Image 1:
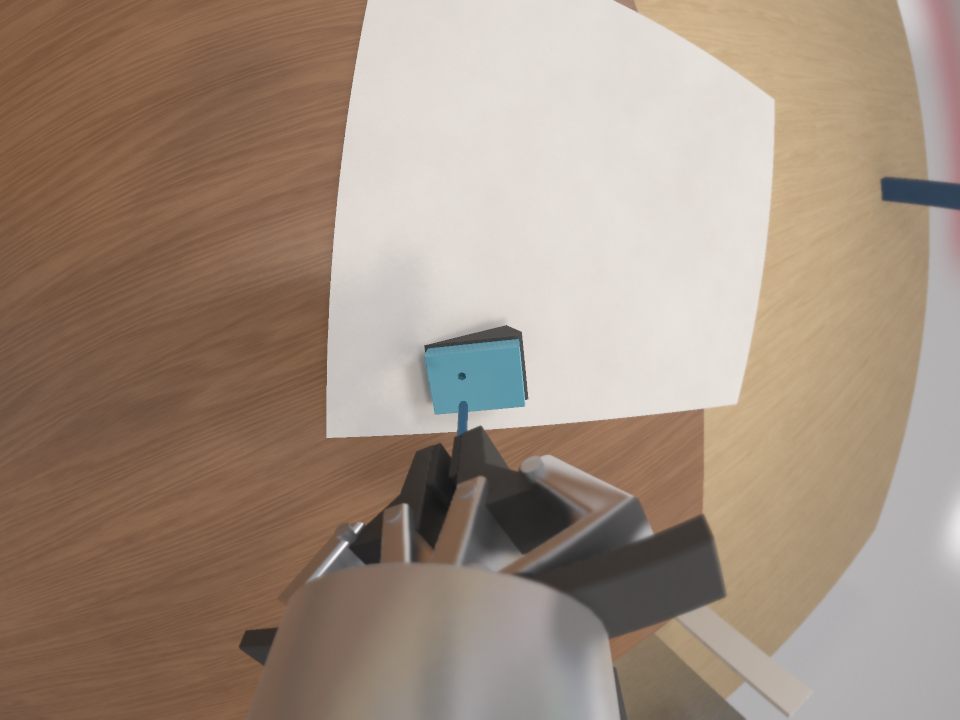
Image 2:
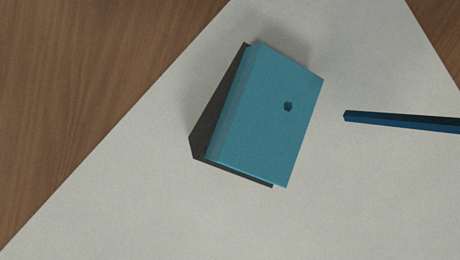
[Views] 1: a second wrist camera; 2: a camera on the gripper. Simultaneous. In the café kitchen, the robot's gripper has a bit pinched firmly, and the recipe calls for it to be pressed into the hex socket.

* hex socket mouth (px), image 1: [461, 376]
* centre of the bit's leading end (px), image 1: [463, 404]
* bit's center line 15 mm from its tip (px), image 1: [462, 425]
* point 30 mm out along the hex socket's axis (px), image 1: [453, 409]
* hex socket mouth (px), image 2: [288, 106]
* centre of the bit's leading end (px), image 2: [347, 115]
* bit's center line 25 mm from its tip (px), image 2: [444, 124]
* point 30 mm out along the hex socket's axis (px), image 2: [360, 103]
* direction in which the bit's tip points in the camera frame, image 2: [-0.39, -0.11, 0.92]
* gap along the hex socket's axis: 26.9 mm
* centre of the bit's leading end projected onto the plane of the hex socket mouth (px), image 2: [284, 115]
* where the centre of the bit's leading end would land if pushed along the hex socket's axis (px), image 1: [469, 375]
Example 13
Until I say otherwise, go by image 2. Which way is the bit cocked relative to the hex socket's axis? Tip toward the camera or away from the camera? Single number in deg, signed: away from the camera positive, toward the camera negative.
+2
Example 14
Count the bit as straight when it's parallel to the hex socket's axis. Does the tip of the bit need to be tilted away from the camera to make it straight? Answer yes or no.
no
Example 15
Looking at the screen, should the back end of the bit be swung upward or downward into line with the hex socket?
upward
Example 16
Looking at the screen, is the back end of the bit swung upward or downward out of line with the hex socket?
downward
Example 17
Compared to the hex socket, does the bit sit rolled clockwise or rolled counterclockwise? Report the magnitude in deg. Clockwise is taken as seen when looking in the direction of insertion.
Can't tell exactly from this view: somewhere between 1° counterclockwise and 29° counterclockwise. A closer look or another angle would help.
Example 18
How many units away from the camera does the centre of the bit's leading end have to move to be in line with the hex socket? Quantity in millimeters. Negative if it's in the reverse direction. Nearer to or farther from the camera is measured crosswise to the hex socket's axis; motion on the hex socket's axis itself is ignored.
+1.2
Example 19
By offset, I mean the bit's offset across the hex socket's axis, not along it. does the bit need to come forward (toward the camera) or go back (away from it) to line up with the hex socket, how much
back, 1.2 mm
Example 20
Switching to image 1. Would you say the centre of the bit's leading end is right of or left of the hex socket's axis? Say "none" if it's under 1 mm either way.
right
